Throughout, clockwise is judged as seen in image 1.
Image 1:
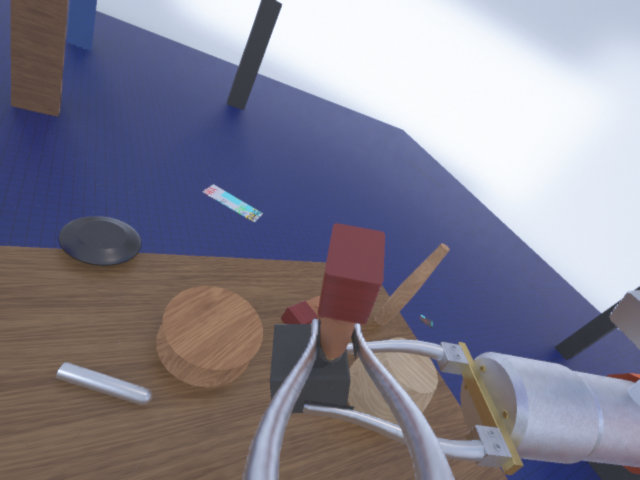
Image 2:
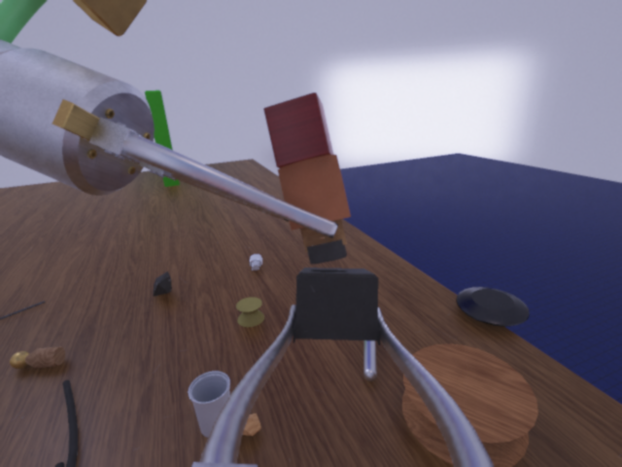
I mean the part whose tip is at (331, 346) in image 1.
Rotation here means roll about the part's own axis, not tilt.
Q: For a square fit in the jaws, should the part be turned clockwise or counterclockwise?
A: counterclockwise

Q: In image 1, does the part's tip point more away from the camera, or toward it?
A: away

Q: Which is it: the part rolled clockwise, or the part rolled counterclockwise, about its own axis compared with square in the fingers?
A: clockwise
